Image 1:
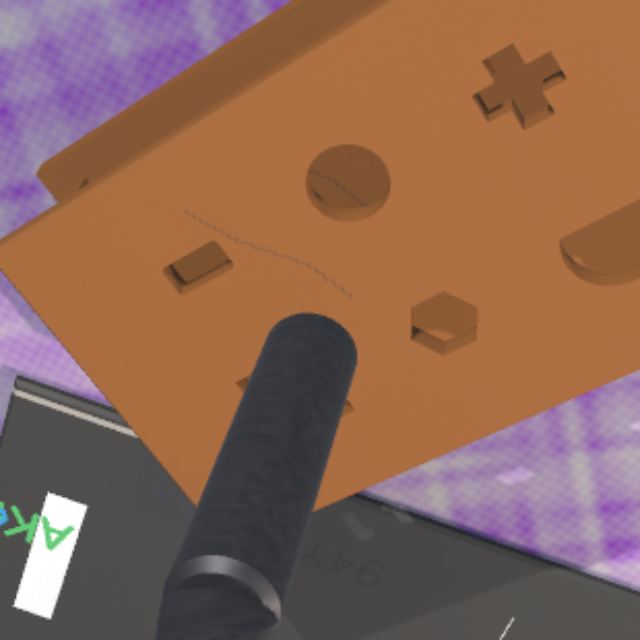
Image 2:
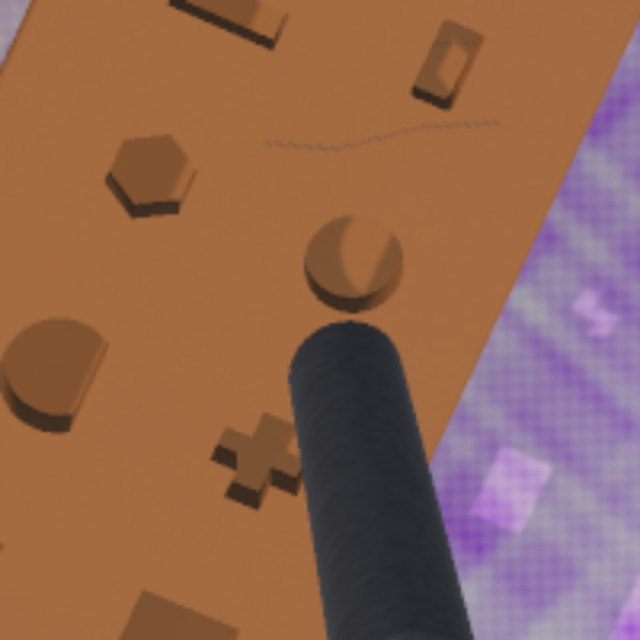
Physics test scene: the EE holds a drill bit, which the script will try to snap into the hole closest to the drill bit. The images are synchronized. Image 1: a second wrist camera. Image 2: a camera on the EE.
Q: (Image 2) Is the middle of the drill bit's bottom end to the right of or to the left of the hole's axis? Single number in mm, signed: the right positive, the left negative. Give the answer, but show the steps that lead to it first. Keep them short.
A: Leading end at (344, 370), hole at (353, 264)
Gap along the axis ≈ 25.0 mm
Pushed straight in, it lands at (336, 223)
Its miss has a component of 14.7 px to the left
Scale that way ≈ 12.06 px/mm
Offset = 14.7 / 12.06 = 1.2 mm
So: -1.2
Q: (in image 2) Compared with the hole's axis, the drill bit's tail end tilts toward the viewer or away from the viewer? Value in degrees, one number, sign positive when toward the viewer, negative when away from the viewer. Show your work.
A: Leading end at (344, 370)
20 mm back along its center line: (378, 533)
If it were straight, that would be at (353, 528)
The difference has a component of 7.4 px away from the viewer
At about 15.7 px/mm, that's 7.4 / 15.7 = 0.5 mm
Its tail end leans asin(0.5 / 20) = 1° that way, so its leading end points toward the viewer
So: -1
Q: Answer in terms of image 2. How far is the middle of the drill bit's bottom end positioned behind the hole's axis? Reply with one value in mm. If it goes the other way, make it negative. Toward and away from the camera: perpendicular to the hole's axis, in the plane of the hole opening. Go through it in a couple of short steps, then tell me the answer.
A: Image 2: leading end at (344, 370), hole at (353, 264)
Image 1: leading end at (312, 350), hole at (347, 183)
Let g be the gap along the axis, d the offset away from image 2's camera, and s the offset to the right in image 2
s ≈ -1.2 mm
In image 2 it looks 7.0 mm out along the axis: 0.41 g + 0.91 d + 0.01 s = 7.0
In image 1 it looks 14.4 mm out along the axis: 0.44 g - 0.85 d - 0.28 s = 14.4
Solving: g = 25.0 mm, d = -3.6 mm
So: -3.6
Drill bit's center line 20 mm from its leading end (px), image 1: (267, 476)
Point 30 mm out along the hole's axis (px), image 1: (312, 344)
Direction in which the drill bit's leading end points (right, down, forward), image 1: [0.27, -0.54, 0.79]
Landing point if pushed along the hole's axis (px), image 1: (340, 217)
